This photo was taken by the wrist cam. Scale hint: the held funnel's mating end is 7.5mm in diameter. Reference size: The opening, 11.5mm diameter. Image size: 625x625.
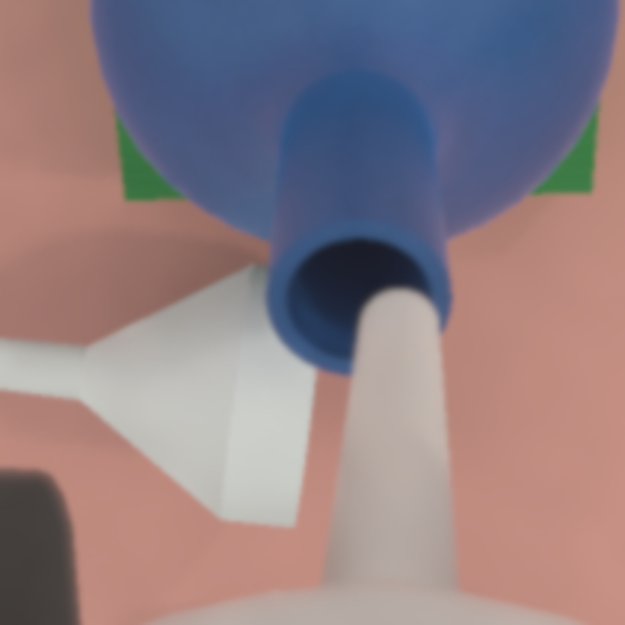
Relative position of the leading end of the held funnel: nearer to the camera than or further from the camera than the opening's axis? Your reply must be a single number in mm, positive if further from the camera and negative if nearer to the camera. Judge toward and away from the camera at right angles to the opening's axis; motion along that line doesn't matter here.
0.4
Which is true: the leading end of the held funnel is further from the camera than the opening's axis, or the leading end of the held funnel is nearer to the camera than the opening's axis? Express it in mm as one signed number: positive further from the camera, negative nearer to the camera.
0.4
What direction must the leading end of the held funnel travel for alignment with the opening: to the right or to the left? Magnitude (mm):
Left, 3.1 mm
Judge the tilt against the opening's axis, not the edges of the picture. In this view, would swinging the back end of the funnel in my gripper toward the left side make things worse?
Yes
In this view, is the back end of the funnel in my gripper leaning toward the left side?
Yes
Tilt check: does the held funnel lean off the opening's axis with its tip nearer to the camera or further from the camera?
Further
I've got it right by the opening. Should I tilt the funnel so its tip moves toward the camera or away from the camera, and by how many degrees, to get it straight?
Tip toward the camera, 10°
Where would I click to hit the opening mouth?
(359, 300)
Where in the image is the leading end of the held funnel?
(399, 326)
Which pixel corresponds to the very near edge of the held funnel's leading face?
(398, 290)
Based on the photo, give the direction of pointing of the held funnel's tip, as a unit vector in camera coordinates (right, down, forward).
[0.02, -0.32, 0.95]
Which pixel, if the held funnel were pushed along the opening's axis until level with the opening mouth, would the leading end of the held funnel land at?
(398, 303)
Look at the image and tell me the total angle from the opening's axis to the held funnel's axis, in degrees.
11°
